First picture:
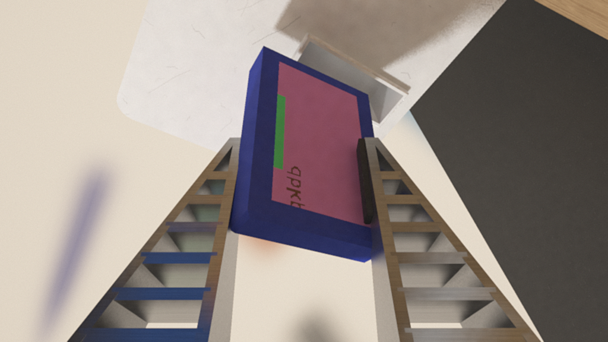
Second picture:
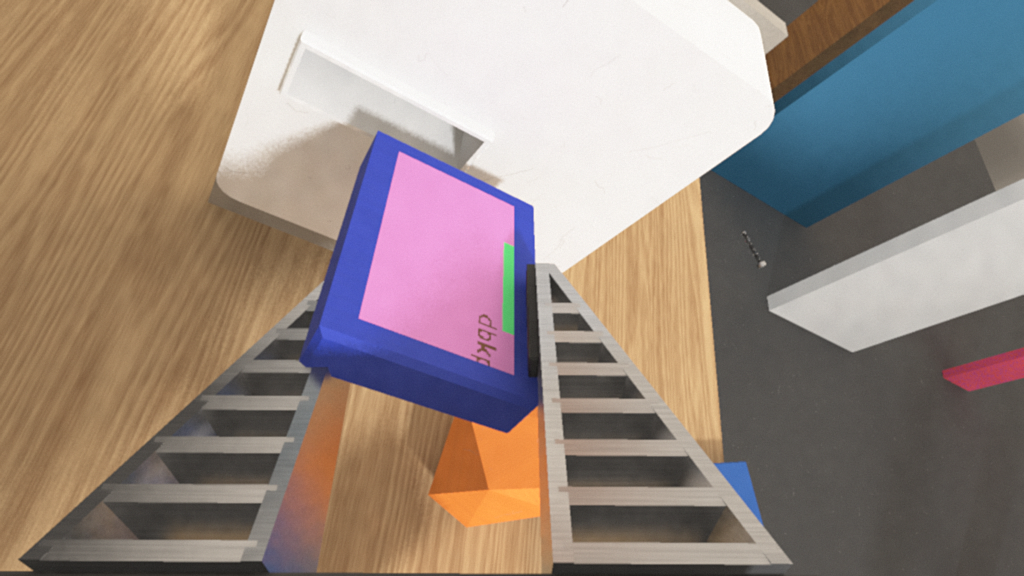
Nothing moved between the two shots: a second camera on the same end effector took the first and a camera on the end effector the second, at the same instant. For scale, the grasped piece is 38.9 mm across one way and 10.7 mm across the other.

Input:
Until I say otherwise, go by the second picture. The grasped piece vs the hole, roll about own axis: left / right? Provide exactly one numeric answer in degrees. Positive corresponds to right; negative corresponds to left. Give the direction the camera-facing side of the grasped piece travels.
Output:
-2
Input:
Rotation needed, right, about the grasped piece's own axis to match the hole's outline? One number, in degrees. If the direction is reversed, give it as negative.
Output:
2
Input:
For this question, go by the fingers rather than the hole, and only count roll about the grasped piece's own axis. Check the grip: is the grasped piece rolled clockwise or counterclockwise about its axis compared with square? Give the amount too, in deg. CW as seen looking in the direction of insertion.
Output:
Clockwise, 30°
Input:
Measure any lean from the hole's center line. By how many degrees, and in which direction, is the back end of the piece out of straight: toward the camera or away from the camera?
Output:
15°, toward the camera
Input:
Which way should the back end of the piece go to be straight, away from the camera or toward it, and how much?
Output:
Away from the camera, 15 degrees.
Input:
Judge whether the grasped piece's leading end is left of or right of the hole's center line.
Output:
Right
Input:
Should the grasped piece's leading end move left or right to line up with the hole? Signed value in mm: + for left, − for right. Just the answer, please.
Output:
16.8
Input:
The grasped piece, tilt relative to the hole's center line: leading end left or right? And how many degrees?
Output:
Left, 1°
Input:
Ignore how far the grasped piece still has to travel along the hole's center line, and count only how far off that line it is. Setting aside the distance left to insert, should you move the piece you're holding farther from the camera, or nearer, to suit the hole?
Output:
Nearer
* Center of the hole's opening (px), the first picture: [347, 86]
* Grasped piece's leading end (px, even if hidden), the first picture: [310, 80]
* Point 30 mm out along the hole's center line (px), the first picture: [365, 133]
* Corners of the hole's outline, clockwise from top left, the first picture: [309, 41], [403, 95], [379, 124], [287, 76]
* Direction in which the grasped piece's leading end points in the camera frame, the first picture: [0.00, -0.82, 0.58]
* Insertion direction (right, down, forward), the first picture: [-0.09, -0.65, 0.75]
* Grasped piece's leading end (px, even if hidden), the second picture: [449, 184]
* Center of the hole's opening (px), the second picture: [388, 118]
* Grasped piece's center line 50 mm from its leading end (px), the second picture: [427, 354]
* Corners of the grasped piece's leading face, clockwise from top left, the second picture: [381, 133], [527, 204], [508, 228], [367, 162]
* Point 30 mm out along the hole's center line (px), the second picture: [358, 222]
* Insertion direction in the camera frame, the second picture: [0.09, -0.85, 0.52]
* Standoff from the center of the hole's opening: 10.7 mm
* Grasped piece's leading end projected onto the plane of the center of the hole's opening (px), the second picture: [456, 150]
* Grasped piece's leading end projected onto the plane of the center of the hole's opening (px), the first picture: [307, 66]
